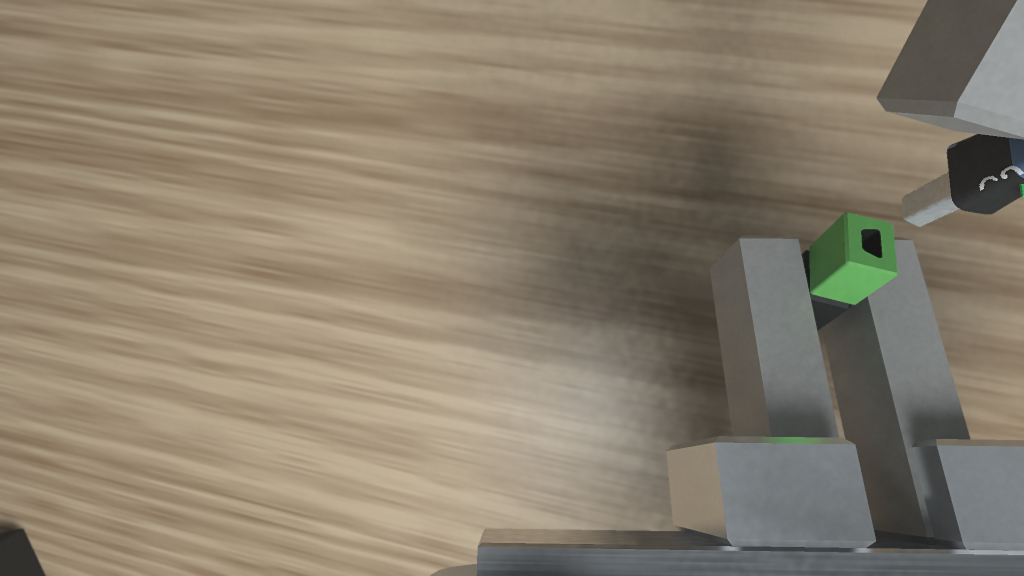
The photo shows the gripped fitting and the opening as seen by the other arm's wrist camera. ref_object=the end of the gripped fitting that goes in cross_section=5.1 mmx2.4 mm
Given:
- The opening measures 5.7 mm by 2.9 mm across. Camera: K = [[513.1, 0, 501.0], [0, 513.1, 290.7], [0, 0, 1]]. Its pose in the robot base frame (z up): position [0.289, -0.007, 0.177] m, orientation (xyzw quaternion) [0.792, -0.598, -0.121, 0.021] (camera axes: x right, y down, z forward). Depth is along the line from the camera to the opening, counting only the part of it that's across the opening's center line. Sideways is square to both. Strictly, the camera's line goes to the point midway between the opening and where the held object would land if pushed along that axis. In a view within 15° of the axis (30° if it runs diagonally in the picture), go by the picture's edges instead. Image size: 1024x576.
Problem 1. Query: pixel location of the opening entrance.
[871, 241]
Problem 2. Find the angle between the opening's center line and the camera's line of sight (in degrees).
49
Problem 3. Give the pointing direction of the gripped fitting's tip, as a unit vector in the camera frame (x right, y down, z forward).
[-0.06, 0.26, 0.96]
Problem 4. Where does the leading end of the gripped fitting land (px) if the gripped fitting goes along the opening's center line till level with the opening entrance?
[865, 246]
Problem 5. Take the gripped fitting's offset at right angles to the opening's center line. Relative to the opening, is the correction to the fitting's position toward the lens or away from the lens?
Away from the lens
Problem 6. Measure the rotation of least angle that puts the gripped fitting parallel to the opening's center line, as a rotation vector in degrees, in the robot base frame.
[-4, 12, 3]
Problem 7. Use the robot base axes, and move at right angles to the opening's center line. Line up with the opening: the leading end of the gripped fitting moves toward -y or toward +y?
-y
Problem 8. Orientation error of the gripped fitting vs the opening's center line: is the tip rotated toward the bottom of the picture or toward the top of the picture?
Up
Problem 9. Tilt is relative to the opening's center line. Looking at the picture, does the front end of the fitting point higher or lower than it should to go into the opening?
higher
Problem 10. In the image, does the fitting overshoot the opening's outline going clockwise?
No.
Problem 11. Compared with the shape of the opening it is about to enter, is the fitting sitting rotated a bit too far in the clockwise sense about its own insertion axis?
No
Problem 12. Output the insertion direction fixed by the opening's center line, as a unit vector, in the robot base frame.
[-0.64, 0.00, -0.77]
